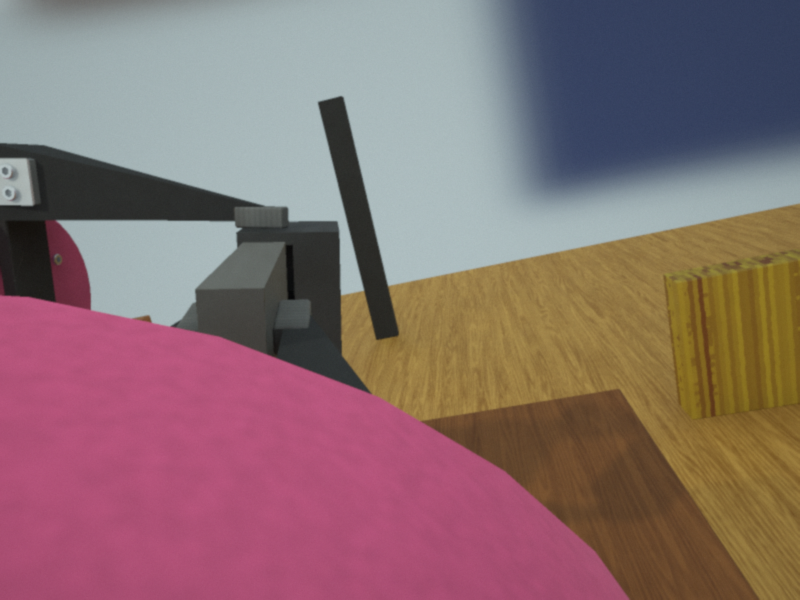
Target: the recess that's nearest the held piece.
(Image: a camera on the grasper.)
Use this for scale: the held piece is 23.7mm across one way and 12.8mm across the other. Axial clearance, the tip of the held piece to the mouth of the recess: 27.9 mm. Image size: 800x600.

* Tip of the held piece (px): (265, 280)
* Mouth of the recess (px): (274, 279)
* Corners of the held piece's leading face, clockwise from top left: (242, 242), (285, 242), (288, 316), (246, 317)
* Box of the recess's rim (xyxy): [252, 244, 295, 313]
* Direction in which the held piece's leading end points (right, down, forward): [-0.13, -0.22, 0.97]
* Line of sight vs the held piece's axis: 12°
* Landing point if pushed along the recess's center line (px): (273, 265)

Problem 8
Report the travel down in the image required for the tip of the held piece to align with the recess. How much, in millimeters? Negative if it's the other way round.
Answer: +5.2

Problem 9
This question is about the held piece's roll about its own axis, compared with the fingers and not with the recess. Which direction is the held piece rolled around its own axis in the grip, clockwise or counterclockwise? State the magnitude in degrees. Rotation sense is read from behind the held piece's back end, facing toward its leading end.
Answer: 0°

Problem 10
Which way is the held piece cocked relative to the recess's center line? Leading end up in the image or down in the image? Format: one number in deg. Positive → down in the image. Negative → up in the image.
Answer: 0

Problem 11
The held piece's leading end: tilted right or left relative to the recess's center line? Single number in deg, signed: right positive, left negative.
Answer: -1
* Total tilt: 1°
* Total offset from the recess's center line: 5.2 mm
